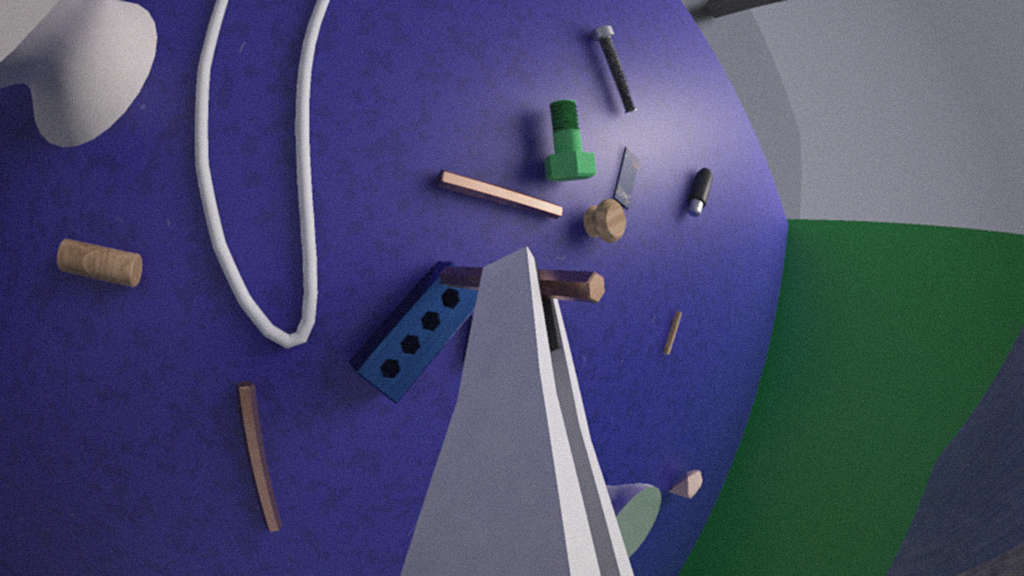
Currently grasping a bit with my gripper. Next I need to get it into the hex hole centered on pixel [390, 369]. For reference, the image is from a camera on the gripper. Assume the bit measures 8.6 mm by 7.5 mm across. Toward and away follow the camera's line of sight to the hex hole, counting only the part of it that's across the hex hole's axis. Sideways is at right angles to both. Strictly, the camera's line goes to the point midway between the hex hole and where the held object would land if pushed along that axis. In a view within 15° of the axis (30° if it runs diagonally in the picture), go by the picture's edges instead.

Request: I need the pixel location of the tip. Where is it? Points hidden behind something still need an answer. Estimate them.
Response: (447, 276)
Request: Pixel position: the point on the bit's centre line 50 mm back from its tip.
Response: (534, 283)
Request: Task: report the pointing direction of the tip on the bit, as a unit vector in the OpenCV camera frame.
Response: [-0.66, -0.06, 0.75]
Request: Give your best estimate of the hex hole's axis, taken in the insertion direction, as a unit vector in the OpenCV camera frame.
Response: [-0.59, -0.09, 0.80]
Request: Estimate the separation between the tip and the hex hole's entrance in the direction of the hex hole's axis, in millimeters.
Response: 2.7 mm
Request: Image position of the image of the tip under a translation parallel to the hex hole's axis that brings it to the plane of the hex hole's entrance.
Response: (444, 276)
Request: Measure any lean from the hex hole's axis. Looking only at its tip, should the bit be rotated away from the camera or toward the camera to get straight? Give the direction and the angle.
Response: Away from the camera, 4°
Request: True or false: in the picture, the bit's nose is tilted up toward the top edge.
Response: False
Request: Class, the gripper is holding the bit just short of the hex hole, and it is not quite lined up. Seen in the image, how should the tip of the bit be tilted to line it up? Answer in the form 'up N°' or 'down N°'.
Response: up 4°
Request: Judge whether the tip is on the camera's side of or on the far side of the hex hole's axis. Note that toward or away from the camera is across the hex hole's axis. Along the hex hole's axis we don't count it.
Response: Far side
